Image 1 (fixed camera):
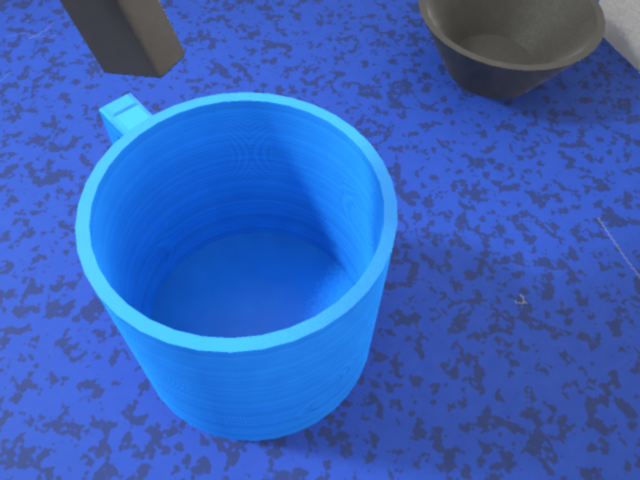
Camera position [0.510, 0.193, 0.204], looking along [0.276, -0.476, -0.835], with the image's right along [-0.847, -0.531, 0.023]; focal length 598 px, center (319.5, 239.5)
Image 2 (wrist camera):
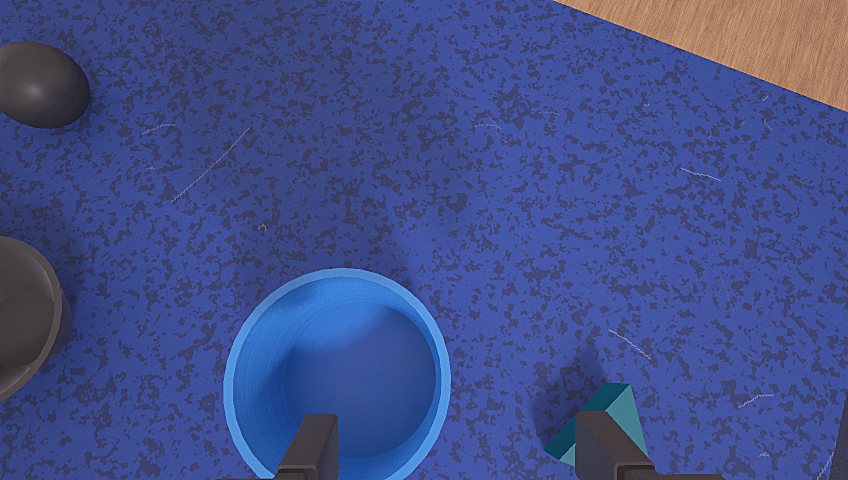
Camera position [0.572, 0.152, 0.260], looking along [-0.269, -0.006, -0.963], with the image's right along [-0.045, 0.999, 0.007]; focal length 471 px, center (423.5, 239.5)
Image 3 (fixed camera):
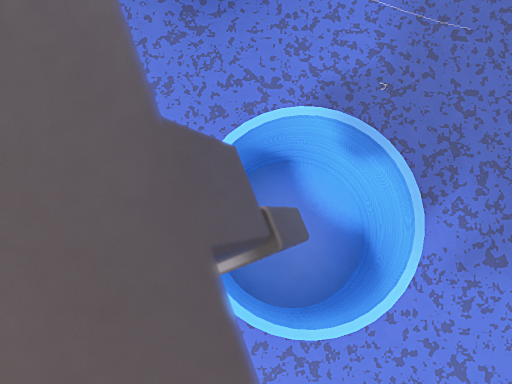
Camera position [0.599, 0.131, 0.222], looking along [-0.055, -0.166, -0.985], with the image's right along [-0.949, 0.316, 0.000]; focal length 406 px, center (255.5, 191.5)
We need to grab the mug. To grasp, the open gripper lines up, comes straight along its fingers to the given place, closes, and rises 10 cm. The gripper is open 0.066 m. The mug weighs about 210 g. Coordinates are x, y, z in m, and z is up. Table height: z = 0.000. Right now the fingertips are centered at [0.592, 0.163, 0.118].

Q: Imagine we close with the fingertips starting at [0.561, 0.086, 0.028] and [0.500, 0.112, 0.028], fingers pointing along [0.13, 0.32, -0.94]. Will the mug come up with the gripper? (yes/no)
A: no
